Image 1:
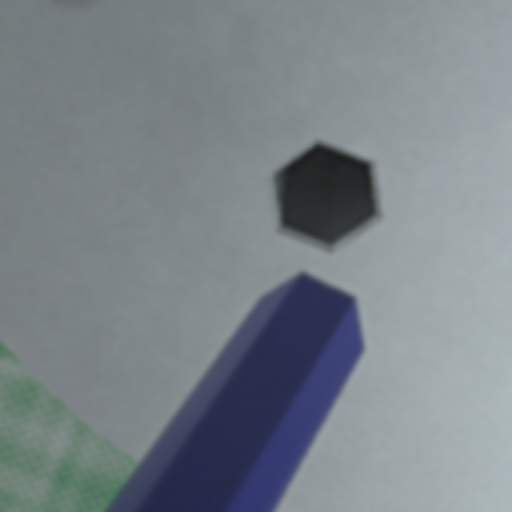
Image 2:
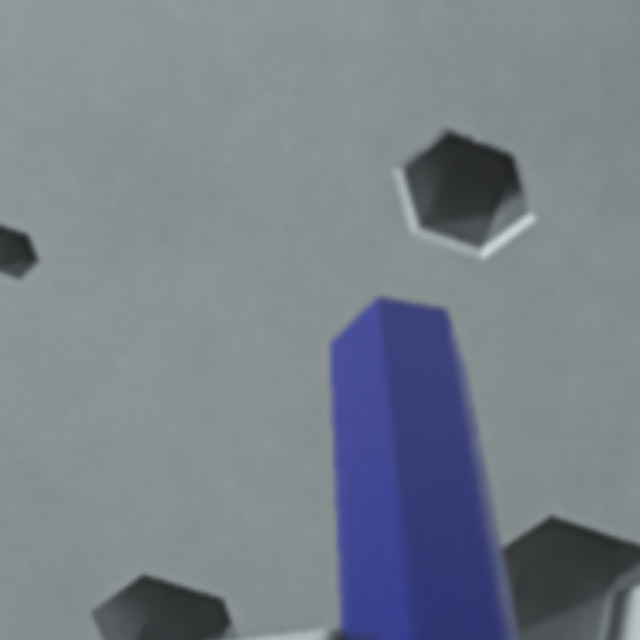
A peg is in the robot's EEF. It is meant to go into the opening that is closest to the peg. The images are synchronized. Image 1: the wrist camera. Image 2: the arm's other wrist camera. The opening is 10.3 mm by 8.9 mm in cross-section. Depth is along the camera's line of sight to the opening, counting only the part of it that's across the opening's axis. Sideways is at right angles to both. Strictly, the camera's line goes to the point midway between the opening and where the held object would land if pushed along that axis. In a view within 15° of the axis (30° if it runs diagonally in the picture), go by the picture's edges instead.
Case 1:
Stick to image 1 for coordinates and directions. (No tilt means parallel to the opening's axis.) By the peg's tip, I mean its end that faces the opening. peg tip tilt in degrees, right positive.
17
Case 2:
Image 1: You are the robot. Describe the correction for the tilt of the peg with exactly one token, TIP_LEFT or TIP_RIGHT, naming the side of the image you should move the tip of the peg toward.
TIP_LEFT
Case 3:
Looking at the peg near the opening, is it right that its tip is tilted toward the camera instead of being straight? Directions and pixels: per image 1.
Yes
